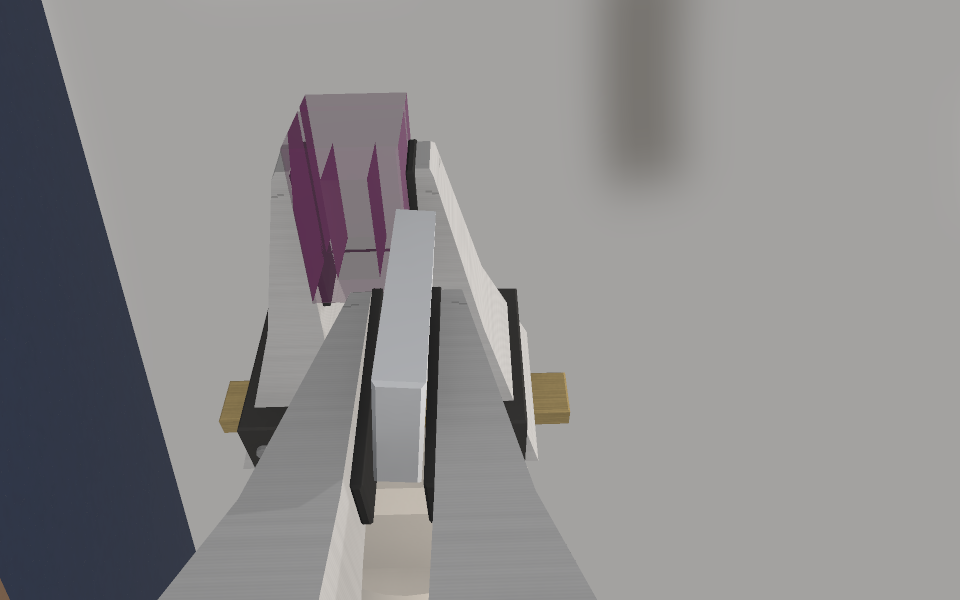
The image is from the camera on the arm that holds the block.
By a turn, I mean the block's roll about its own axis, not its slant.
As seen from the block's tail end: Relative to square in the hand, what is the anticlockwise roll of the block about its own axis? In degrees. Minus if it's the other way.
-6
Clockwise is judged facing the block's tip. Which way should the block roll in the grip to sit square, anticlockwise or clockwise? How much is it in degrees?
clockwise, 6 degrees
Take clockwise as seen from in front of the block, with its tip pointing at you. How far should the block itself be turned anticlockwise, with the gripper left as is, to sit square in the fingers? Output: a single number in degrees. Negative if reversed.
-6
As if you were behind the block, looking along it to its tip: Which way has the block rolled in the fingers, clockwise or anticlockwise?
clockwise
